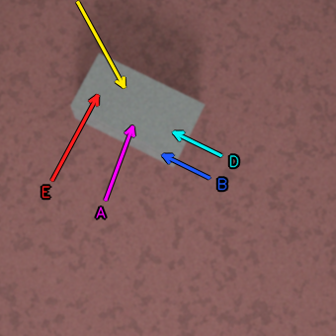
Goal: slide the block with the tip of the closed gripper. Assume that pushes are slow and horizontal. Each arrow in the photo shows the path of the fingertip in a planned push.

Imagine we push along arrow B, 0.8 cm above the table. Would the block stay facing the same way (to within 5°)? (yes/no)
no
